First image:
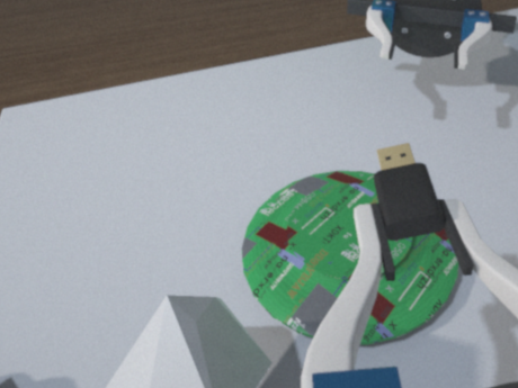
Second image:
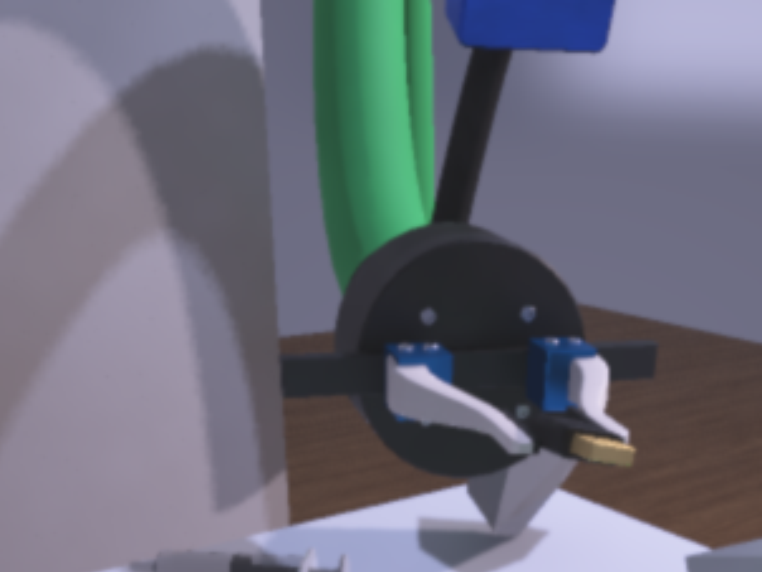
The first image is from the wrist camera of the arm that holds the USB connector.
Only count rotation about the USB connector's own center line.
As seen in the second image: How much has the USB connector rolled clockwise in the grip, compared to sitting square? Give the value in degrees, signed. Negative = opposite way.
12
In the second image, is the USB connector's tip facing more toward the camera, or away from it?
Toward
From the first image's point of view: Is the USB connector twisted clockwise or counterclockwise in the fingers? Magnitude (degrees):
Counterclockwise, 12 deg
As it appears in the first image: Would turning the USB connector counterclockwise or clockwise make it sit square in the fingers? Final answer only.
Clockwise
